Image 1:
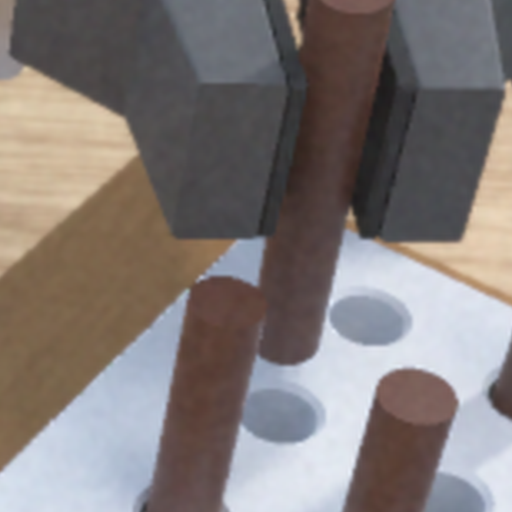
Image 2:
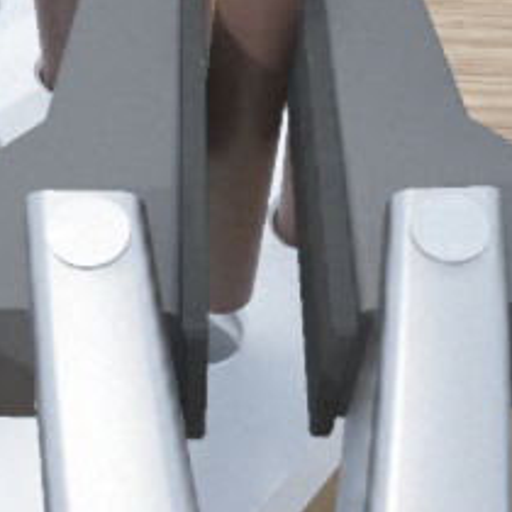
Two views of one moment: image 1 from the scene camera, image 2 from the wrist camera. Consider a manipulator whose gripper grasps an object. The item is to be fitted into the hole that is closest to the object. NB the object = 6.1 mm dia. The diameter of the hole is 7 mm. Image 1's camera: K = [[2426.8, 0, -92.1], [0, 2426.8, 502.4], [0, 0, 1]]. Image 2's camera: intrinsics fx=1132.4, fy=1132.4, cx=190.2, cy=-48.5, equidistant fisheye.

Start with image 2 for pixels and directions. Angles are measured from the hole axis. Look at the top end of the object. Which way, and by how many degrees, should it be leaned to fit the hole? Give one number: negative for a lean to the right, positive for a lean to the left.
+3.8°
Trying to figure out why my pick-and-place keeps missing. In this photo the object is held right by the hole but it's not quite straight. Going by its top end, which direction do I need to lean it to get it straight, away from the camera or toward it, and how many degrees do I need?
Toward the camera, 8.8°
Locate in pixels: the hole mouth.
(206, 329)
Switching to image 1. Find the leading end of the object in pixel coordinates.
(284, 337)
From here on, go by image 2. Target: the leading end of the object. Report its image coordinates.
(218, 287)
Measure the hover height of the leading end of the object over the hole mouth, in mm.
8.3
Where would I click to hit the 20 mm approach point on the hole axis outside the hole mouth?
(209, 208)
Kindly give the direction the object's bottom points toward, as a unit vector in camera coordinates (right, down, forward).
[-0.07, 0.83, 0.55]
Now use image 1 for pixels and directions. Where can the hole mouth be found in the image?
(279, 411)
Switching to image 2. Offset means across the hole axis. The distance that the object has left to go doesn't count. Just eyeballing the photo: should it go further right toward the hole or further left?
It should go further left.
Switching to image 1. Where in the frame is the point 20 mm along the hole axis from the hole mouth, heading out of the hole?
(321, 234)
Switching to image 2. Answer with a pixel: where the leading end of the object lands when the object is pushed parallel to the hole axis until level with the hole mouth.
(216, 332)
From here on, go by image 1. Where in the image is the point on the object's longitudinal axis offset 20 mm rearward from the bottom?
(316, 176)
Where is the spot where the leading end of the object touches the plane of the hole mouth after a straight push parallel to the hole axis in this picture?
(267, 408)
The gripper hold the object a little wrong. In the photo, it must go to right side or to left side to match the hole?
Right side
